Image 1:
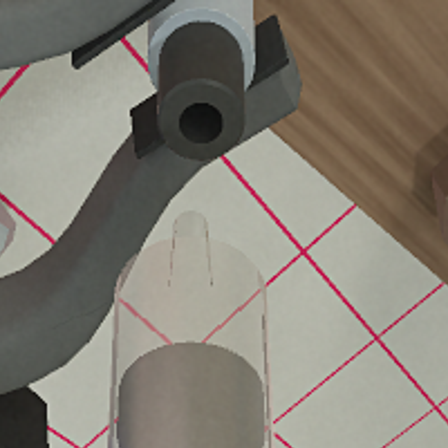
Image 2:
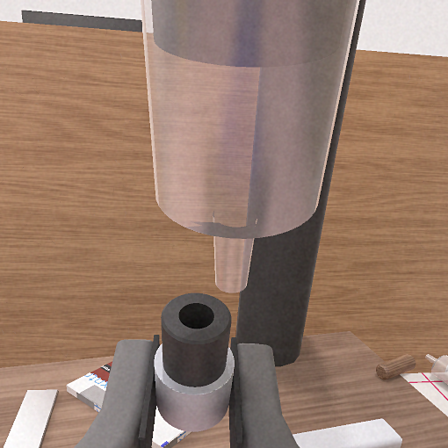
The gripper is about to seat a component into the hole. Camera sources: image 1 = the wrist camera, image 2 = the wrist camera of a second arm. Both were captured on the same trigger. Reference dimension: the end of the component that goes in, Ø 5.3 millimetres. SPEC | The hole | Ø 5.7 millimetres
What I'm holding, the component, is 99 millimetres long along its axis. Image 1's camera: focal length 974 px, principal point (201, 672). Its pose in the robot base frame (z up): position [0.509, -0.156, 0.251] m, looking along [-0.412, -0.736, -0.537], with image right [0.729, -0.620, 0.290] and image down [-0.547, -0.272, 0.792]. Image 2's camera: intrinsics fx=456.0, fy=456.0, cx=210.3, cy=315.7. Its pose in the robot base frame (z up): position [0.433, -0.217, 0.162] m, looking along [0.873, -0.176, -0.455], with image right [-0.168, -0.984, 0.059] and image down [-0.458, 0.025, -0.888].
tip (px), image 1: (190, 225)
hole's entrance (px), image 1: (201, 123)
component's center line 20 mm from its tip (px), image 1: (191, 339)
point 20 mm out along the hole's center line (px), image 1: (201, 237)
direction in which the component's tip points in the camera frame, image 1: [-0.01, -0.89, 0.46]
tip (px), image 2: (231, 282)
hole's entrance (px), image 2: (196, 315)
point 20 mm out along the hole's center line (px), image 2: (201, 207)
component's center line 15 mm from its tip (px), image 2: (237, 180)
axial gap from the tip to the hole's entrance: 11.1 mm
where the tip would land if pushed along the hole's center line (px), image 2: (225, 336)
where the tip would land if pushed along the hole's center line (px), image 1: (191, 165)
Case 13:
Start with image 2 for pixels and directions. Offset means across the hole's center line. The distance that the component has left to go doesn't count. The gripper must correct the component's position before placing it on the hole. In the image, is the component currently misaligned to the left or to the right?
To the right
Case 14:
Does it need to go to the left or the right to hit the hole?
left
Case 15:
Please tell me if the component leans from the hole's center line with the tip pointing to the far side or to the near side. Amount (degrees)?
2° to the near side
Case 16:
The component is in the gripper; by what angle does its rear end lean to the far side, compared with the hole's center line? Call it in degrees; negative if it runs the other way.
2
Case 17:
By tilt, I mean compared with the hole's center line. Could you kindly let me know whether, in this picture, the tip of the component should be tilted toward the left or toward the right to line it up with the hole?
The tip should be tilted toward the left.
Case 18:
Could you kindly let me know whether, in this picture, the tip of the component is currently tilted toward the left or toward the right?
The tip is tilted toward the right.
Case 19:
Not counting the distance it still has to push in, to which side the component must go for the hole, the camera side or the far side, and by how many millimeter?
To the far side, 3.9 mm.
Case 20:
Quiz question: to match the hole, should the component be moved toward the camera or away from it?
Away from it
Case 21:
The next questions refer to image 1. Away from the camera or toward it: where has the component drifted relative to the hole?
Away from it
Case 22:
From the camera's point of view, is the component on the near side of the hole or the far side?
The far side.
